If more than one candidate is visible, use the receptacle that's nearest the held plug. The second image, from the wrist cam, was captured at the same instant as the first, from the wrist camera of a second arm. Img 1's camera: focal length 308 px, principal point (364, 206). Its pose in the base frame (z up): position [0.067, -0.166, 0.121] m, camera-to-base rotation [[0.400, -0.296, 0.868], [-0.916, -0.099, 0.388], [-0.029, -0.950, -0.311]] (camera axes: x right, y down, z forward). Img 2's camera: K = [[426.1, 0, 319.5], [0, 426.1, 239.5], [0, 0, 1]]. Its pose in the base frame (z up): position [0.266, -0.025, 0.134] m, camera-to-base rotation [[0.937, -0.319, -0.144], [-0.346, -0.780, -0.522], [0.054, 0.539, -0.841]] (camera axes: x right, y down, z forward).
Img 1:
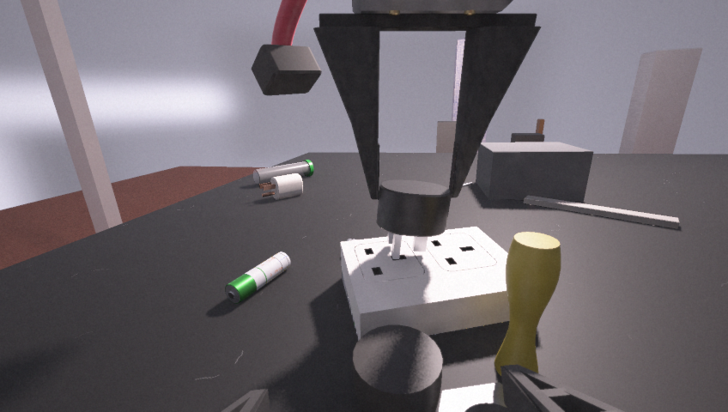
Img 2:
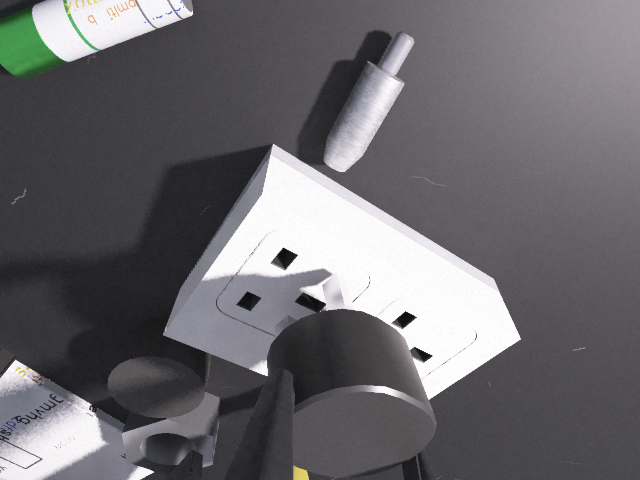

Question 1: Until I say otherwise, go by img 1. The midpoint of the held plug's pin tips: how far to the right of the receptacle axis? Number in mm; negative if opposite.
12
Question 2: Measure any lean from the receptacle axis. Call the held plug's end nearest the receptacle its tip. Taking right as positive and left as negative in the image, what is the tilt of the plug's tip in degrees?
-4°
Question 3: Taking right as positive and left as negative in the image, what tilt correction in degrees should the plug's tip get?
4°
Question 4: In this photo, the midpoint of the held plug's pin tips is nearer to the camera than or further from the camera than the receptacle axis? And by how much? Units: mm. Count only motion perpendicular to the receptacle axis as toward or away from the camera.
Further, 6 mm
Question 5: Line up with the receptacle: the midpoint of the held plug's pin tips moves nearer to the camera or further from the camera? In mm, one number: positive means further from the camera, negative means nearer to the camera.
-6
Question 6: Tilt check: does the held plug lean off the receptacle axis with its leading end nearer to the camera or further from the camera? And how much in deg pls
Nearer, 7 deg
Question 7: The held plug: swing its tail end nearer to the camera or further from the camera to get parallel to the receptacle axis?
Nearer
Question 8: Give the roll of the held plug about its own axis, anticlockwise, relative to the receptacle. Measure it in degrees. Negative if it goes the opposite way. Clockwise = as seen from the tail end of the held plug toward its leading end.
-10
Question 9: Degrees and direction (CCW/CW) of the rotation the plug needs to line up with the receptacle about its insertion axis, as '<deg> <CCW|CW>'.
10 CCW
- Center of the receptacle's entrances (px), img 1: (387, 258)
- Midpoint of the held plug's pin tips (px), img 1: (407, 250)
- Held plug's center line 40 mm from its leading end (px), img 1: (414, 190)
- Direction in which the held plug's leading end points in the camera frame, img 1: [-0.07, 0.95, 0.30]
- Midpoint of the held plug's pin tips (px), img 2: (330, 314)
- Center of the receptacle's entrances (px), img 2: (291, 293)
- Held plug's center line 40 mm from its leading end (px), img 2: (355, 431)
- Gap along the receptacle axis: 3 mm
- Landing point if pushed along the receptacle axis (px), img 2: (330, 307)
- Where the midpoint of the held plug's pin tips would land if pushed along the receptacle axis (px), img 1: (407, 254)
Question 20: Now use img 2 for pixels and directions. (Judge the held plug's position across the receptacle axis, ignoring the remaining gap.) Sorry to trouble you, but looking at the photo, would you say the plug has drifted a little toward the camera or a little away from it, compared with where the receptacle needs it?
away
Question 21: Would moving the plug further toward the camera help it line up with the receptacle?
Yes
